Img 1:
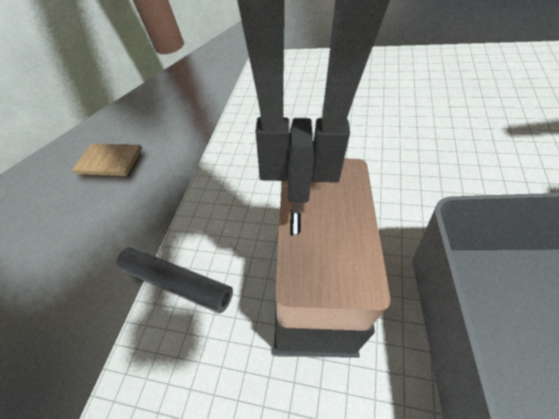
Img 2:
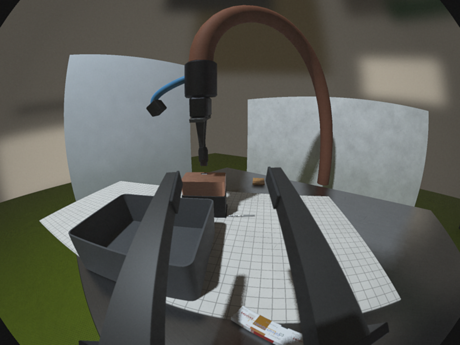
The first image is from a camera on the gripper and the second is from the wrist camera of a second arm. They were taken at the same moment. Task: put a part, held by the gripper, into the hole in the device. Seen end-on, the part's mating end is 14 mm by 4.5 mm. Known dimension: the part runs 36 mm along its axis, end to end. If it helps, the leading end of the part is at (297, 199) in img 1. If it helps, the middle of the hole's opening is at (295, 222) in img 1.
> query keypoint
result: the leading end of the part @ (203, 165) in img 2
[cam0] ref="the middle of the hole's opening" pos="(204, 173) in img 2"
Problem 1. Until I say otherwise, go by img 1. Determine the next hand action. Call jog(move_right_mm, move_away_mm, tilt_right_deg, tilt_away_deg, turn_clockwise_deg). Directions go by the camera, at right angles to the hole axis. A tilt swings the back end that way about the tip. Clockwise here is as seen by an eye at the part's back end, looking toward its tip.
jog(-0.2, 0.0, 0, 0, 0)
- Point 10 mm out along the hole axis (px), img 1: (296, 209)
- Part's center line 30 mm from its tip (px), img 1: (301, 146)
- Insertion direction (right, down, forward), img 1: [0.01, 0.58, 0.81]
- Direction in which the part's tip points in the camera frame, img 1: [0.00, 0.59, 0.81]
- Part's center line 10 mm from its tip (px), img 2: (203, 160)
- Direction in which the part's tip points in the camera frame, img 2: [0.00, 0.92, 0.39]
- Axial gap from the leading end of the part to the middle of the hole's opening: 17.3 mm
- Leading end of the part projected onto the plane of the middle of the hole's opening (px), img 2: (204, 173)
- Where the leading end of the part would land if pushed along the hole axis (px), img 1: (296, 222)
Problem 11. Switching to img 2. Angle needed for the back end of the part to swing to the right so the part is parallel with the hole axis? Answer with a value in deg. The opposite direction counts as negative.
0
